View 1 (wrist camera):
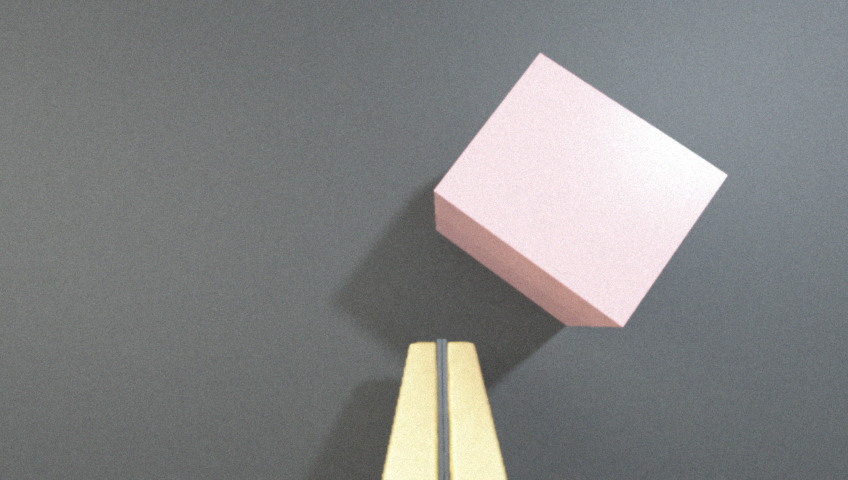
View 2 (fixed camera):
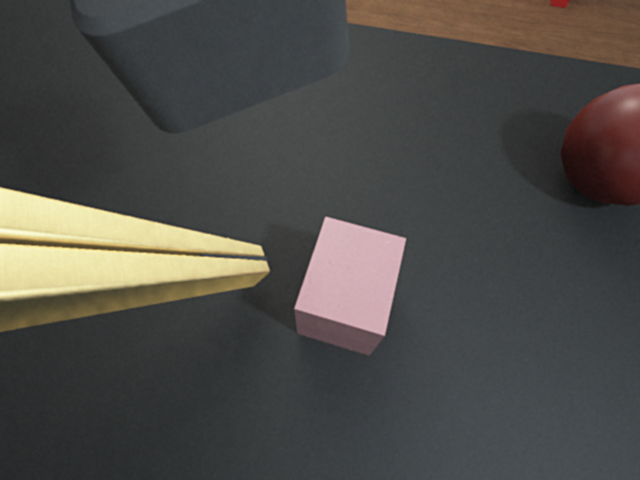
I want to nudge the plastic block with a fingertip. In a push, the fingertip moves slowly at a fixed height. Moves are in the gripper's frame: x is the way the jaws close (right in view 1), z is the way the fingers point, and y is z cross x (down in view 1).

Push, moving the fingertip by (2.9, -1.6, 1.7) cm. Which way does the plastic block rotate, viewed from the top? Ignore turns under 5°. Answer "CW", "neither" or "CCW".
CCW
